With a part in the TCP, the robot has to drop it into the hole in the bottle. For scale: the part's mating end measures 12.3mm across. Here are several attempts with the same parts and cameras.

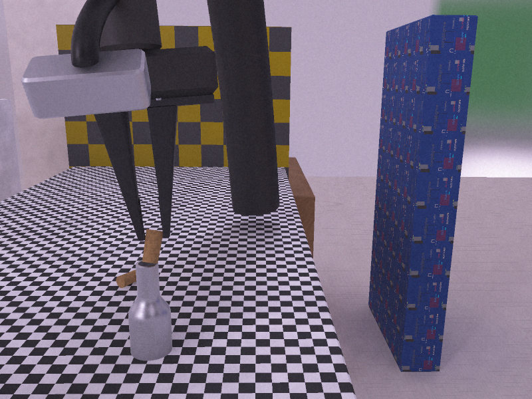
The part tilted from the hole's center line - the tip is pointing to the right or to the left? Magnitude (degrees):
12° left
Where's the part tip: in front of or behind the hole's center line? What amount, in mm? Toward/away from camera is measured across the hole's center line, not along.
4.9 mm in front
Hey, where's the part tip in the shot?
[150, 262]

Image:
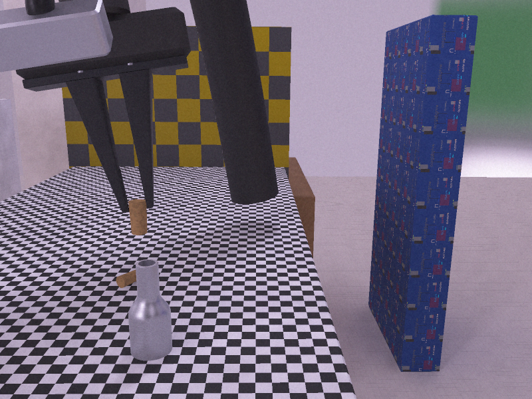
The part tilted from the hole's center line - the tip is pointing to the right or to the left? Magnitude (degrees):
0°
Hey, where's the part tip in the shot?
[139, 232]
